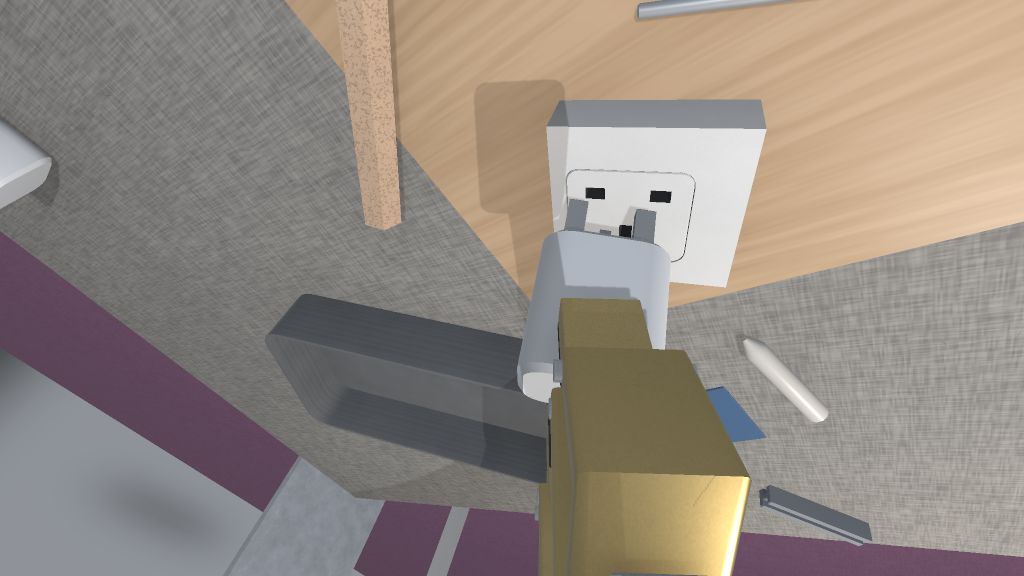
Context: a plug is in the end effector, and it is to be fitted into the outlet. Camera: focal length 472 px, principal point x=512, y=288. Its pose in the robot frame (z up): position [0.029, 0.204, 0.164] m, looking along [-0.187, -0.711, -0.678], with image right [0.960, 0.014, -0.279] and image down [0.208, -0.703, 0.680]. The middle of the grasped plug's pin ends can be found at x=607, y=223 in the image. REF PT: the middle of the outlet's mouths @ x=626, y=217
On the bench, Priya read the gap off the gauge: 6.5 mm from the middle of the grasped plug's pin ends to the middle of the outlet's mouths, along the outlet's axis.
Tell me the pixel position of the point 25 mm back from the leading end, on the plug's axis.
x=598, y=286
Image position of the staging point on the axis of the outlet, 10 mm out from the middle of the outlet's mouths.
x=622, y=234
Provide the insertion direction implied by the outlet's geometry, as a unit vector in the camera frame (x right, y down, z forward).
[0.28, -0.68, 0.68]
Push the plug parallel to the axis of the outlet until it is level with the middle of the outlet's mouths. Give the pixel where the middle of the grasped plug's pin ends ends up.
x=610, y=213
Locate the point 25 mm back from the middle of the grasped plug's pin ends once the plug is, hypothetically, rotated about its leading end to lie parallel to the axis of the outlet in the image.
x=596, y=270
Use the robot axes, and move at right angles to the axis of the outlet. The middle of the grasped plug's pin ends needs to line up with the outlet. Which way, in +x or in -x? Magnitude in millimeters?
+x, 6 mm
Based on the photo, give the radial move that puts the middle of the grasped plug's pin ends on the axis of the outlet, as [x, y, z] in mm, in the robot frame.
[5.9, -0.8, 0.0]
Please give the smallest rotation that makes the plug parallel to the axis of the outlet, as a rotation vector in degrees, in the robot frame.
[-18, -4, 0]
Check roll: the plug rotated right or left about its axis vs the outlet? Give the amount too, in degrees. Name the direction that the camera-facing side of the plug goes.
Right, 10.2 degrees
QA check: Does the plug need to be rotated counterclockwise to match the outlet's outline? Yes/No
Yes
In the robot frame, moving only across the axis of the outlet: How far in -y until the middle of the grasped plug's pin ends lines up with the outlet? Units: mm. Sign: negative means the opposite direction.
1
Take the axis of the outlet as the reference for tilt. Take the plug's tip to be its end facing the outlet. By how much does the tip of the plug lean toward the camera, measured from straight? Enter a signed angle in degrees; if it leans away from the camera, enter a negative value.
18.3°
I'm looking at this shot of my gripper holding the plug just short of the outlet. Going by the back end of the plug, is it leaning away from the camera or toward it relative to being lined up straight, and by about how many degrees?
Away from the camera, 18.3°
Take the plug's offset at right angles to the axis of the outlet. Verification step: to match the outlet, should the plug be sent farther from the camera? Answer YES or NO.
YES
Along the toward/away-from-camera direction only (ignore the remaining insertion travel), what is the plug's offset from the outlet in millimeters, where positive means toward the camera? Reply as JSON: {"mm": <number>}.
{"mm": 1}
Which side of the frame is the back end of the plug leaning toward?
Right
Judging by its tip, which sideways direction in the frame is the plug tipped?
Left
